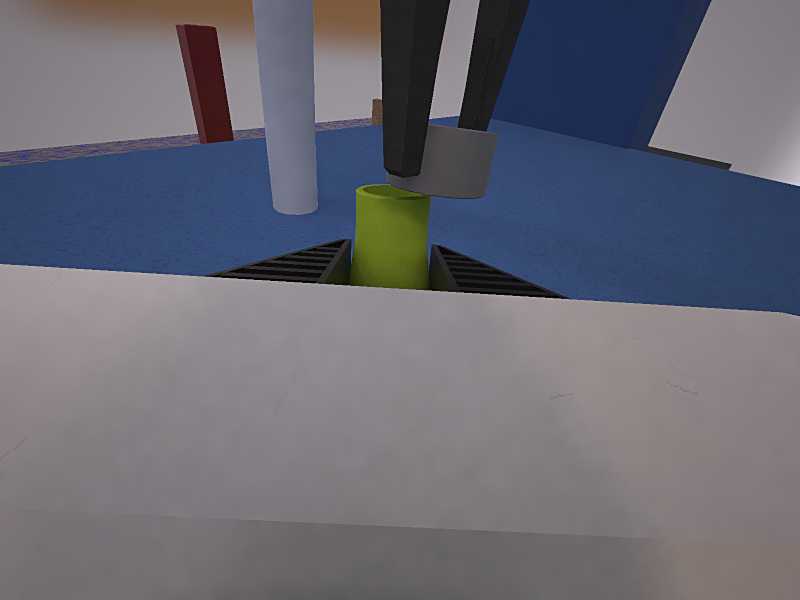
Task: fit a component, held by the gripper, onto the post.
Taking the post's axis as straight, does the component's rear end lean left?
No

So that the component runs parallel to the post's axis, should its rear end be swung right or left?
Left

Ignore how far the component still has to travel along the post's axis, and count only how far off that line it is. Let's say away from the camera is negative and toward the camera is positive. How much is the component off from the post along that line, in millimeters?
+12 mm

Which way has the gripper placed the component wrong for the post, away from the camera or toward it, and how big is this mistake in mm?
Toward the camera, 12 mm.
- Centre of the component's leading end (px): x=435, y=187
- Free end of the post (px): x=393, y=190
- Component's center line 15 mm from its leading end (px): x=445, y=127
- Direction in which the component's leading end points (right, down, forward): [-0.12, 0.90, 0.43]
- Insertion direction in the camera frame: [-0.06, 0.90, 0.43]
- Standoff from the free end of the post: 4 mm
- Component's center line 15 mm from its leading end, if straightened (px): x=441, y=126
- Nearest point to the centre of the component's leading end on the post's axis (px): x=394, y=178
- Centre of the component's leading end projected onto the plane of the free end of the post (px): x=434, y=201
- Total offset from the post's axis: 17 mm
